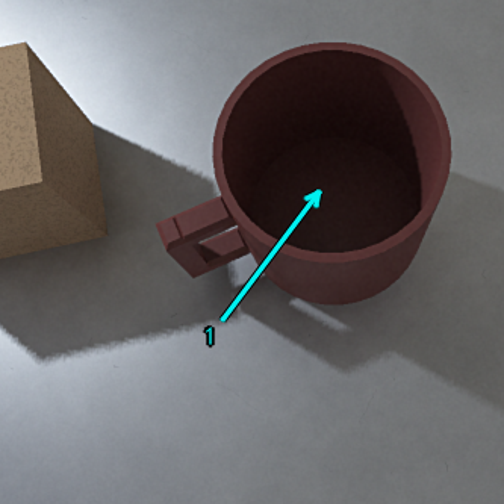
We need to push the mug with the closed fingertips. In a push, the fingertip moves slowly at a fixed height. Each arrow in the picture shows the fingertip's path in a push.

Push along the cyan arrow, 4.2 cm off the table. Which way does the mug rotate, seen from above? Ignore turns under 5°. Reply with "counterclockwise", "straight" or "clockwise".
straight
